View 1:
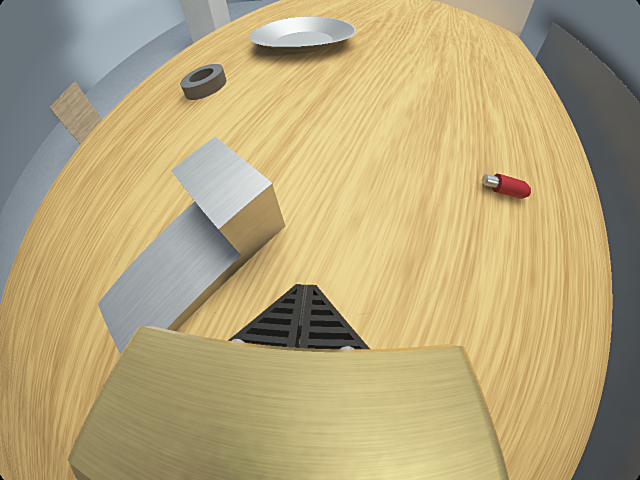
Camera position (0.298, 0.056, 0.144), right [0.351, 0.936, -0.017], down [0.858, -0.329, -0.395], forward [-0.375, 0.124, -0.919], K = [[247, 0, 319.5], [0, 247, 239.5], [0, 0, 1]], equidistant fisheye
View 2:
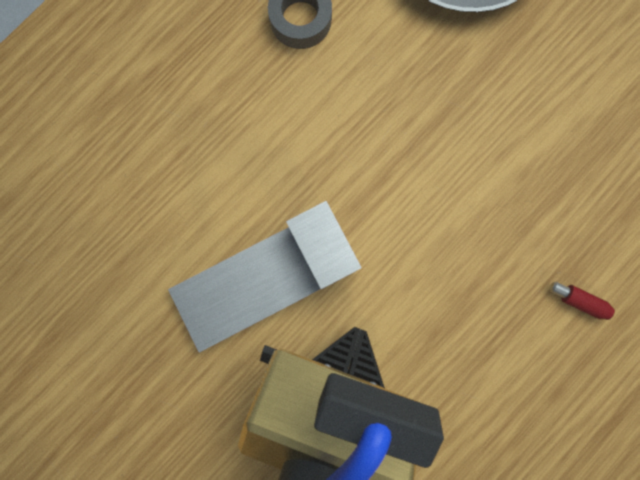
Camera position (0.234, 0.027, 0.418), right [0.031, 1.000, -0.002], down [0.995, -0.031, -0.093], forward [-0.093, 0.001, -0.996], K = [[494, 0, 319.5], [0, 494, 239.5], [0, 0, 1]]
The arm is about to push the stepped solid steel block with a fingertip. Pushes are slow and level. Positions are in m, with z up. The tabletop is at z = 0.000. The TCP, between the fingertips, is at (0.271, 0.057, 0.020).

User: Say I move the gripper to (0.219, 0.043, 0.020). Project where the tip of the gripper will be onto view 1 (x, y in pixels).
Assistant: (255, 215)

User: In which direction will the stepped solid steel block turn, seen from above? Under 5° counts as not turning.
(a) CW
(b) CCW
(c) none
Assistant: b

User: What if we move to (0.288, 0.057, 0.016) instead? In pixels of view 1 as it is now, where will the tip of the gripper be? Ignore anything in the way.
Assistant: (317, 321)

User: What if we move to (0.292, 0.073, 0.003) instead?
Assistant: (348, 320)
